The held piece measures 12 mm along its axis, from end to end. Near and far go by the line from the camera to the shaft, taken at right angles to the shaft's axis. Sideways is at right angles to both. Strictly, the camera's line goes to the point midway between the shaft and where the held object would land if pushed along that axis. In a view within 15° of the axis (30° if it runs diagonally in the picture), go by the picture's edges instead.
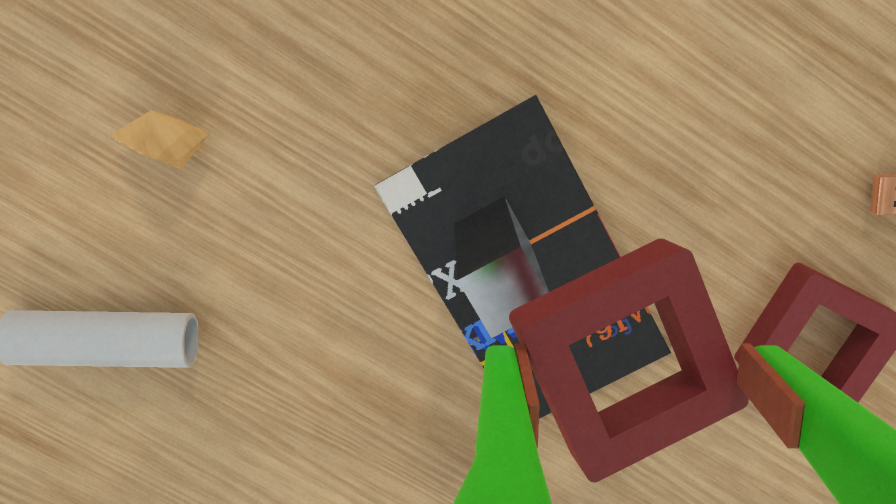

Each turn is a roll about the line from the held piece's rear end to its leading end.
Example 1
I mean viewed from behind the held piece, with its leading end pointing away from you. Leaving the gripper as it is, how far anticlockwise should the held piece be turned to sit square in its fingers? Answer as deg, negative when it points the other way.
-25

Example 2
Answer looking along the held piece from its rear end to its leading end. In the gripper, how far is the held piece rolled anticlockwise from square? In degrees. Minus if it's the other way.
+25

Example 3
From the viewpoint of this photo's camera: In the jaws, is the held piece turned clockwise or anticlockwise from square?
anticlockwise
